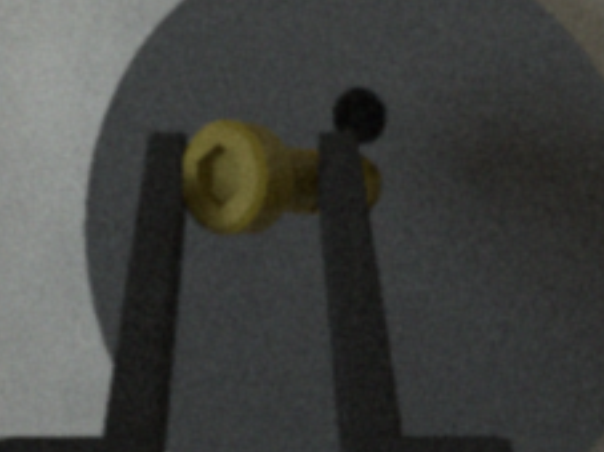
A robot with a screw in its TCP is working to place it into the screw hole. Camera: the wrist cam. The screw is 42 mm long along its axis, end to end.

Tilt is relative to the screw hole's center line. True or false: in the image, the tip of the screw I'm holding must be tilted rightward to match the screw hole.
False
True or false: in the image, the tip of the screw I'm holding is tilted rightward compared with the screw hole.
True
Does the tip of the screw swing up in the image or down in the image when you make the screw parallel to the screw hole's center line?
Up
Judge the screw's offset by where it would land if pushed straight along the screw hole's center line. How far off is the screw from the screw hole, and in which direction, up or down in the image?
12 mm down
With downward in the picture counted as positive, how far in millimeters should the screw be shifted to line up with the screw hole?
-12 mm
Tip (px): [358, 183]
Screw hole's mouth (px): [359, 115]
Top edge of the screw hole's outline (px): [358, 86]
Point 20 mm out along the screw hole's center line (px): [356, 111]
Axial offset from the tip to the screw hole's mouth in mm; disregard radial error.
Can't tell exactly when looking along the axis: about 19 to 42 mm. A side view would help.
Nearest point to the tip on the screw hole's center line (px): [355, 111]
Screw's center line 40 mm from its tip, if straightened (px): [349, 191]
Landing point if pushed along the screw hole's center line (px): [362, 180]
